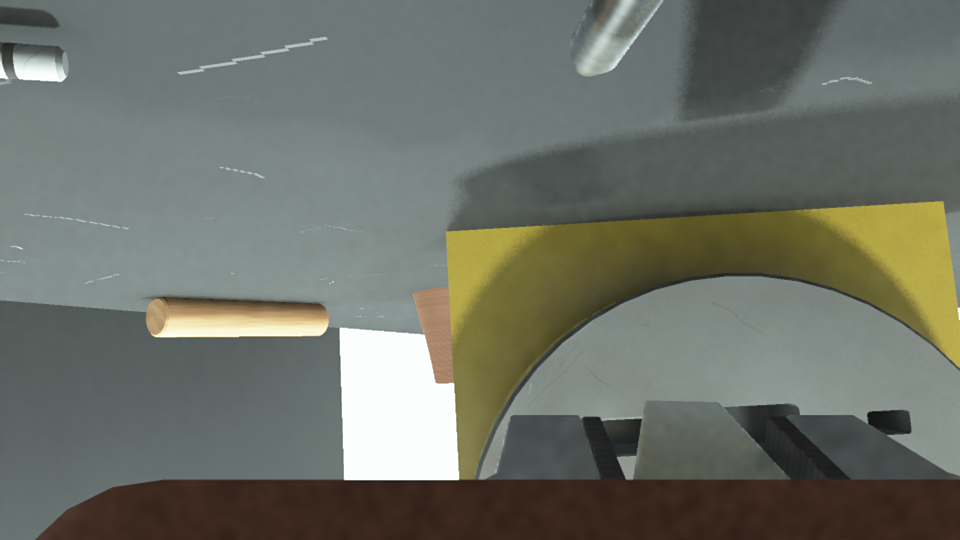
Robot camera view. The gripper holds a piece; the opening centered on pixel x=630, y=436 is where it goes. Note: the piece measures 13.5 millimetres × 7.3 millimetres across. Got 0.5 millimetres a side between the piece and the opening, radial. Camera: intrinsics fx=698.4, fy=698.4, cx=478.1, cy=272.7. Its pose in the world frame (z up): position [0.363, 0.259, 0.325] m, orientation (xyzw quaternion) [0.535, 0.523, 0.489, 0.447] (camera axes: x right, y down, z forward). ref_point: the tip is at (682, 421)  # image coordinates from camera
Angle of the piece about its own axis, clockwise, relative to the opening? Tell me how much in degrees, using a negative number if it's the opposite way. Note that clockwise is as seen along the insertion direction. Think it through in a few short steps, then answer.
Across its tip, its midline runs from (647, 420) to (718, 422)
Matched to the opening, that would run from (647, 422) to (718, 420)
So it's rolled about 4° clockwise
=> +4
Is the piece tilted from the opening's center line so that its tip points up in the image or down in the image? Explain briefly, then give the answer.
Tip at (682, 421)
50 mm back along its center line: (699, 475)
If it were straight, that would be at (800, 462)
The difference has a component of 14.7 px down in the image
At about 9.23 px/mm, that's 14.7 / 9.23 = 1.6 mm
Its back end leans asin(1.6 / 50) = 2° that way, so its tip points up in the image
=> Up
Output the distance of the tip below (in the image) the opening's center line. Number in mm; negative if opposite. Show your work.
Tip at (682, 421), opening at (630, 436)
Gap along the axis ≈ 43.5 mm
Pushed straight in, it lands at (636, 404)
Its miss has a component of 31.7 px up in the image
Scale that way ≈ 4.2 px/mm
Offset = 31.7 / 4.2 = 7.5 mm
=> -7.5
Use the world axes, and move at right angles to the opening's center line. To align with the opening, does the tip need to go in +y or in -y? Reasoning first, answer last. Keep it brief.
Move right ≈ -1.7 mm, along [-0.06, 1.00, 0.06]
Move down in the image ≈ 7.5 mm, along [0.00, -0.06, 1.00]
y: -1.7 × 1.0 + 7.5 × -0.06 = -2.2 mm
=> -y
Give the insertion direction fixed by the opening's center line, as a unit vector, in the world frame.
[1.00, 0.06, 0.00]
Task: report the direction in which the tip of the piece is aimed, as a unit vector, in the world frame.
[0.96, 0.27, -0.02]
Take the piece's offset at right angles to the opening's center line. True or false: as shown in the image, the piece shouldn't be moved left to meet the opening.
False
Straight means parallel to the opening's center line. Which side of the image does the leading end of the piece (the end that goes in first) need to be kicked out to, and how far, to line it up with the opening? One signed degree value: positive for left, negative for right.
12°
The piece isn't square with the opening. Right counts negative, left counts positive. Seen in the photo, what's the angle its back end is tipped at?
12°
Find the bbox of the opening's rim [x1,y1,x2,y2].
[598, 417, 661, 455]
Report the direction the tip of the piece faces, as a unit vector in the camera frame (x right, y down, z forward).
[0.24, 0.08, 0.97]
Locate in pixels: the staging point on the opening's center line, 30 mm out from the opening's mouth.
(657, 453)
